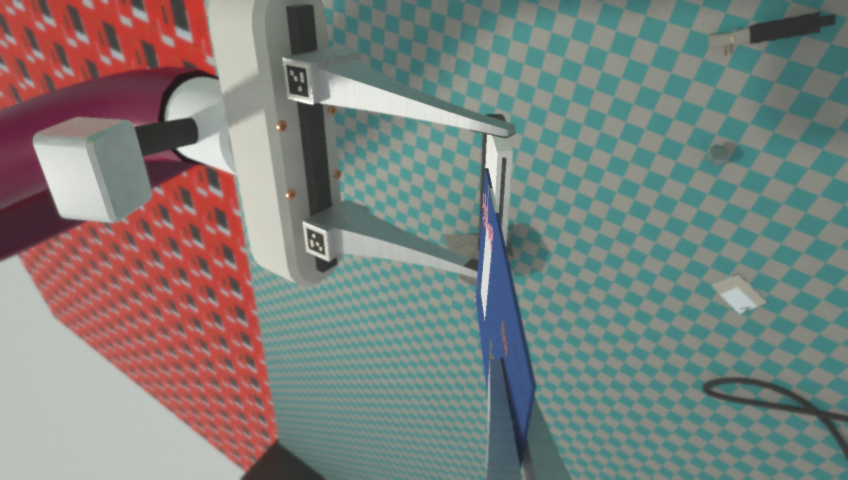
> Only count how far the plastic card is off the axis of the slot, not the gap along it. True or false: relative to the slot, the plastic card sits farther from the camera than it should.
False
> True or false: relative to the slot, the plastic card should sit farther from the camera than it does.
True
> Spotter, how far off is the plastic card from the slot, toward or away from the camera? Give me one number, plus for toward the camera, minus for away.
+3.0 mm
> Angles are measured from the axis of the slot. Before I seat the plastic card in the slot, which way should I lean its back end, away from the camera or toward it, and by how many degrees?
Toward the camera, by 6.0 degrees.
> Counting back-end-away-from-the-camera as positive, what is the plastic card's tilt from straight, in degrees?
6.0 degrees
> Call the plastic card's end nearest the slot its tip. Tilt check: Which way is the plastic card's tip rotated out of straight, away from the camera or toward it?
The tip is rotated 6.0° toward the camera.
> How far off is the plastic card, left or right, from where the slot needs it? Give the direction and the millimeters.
6.9 mm left
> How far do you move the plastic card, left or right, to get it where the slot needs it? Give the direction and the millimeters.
6.9 mm right
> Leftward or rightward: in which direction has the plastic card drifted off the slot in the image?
Leftward
